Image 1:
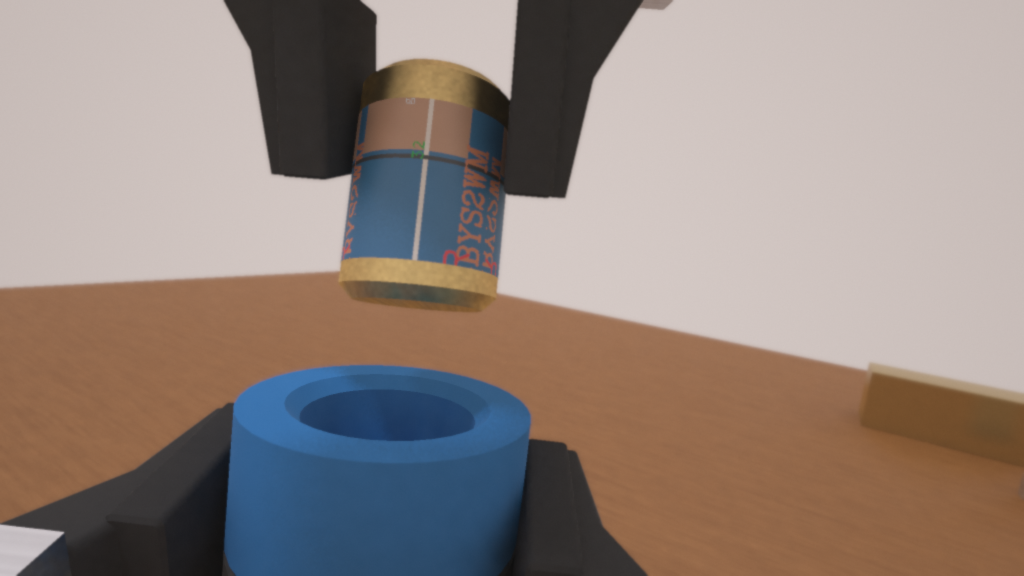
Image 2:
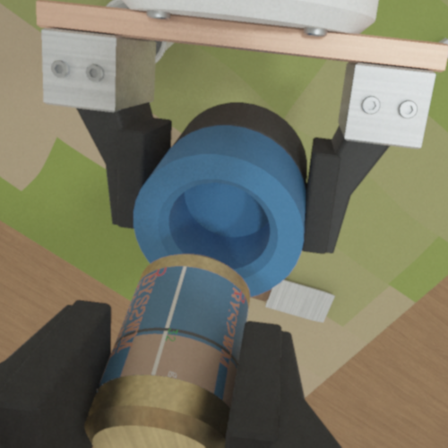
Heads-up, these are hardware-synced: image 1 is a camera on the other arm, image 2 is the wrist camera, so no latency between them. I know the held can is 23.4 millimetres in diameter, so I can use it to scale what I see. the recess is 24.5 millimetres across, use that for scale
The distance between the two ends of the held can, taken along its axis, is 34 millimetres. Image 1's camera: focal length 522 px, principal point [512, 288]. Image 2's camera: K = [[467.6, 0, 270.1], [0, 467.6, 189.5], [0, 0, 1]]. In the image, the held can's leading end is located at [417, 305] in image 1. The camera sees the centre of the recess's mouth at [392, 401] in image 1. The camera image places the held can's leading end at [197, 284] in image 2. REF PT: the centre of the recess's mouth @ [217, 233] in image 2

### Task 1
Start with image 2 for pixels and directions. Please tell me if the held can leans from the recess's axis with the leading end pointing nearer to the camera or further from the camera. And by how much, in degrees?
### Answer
nearer, 11°
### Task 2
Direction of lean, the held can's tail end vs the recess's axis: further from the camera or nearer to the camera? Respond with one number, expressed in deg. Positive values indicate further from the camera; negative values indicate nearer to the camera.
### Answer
11
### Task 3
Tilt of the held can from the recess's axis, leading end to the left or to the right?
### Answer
left
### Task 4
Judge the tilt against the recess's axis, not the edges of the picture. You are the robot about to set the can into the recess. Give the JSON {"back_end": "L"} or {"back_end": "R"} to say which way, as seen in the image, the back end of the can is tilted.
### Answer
{"back_end": "R"}
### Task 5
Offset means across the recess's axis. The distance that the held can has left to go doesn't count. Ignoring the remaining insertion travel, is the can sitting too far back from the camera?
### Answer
Yes.
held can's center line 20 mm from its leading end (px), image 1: [431, 176]
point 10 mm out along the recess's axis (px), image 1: [398, 333]
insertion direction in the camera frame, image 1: [-0.11, 0.99, 0.09]
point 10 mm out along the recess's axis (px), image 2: [208, 258]
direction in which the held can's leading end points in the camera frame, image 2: [0.08, -0.64, 0.77]
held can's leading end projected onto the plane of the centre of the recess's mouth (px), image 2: [210, 248]
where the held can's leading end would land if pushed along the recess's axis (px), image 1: [408, 393]
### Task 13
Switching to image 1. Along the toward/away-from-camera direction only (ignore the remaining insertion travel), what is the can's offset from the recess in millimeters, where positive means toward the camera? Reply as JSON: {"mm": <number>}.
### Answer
{"mm": -4.2}
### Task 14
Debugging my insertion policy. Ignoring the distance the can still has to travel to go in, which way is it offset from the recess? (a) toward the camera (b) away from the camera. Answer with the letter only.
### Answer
b
